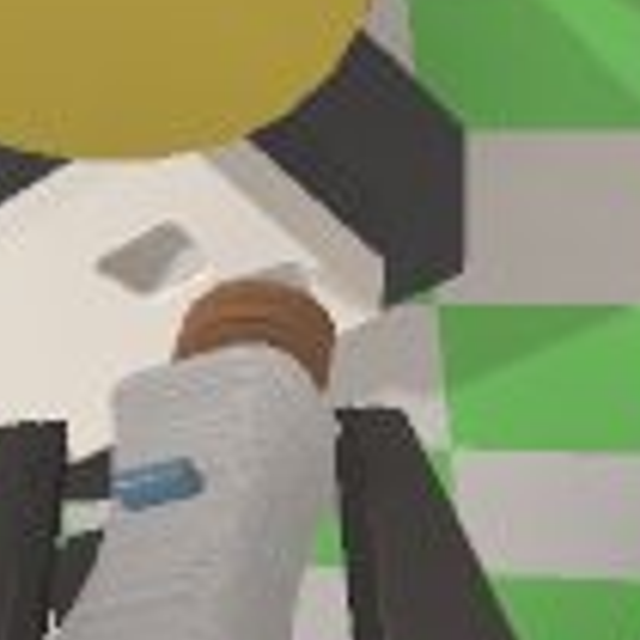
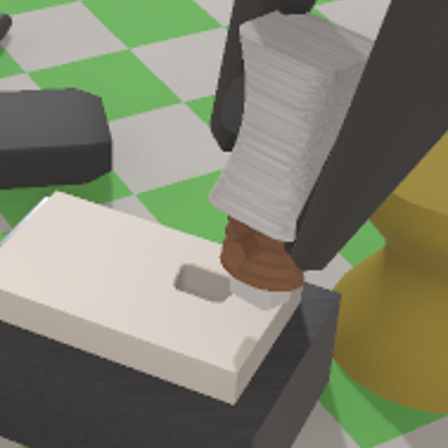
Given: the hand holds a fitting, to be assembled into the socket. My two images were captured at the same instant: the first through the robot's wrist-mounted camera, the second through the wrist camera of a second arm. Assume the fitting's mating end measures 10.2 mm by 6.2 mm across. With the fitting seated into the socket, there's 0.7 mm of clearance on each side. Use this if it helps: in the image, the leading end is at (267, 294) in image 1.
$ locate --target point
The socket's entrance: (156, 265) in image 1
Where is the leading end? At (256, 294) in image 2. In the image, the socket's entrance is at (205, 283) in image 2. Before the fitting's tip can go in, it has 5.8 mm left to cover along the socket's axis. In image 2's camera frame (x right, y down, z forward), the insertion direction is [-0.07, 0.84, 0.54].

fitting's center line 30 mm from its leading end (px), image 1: (205, 546)
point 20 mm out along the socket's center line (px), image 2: (211, 191)
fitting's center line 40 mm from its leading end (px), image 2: (300, 85)
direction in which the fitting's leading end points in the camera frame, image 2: [-0.17, 0.88, 0.45]
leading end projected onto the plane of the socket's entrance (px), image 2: (253, 320)
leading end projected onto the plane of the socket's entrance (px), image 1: (273, 250)

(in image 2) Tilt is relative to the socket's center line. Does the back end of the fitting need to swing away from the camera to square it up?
No

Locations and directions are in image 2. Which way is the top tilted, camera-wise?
Away from the camera.

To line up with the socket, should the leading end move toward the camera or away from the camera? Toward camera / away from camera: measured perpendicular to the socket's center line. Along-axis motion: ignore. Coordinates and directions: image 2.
away

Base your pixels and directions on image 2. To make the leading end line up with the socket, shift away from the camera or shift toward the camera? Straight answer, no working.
away

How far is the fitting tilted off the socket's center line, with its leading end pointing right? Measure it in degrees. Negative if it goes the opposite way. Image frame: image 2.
-5

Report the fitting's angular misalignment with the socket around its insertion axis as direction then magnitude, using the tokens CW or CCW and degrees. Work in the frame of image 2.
CW 13

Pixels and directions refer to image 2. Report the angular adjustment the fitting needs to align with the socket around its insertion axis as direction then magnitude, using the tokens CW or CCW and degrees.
CCW 13

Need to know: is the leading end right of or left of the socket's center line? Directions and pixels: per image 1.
right

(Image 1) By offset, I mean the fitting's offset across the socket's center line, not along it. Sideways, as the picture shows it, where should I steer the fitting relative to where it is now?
Further left
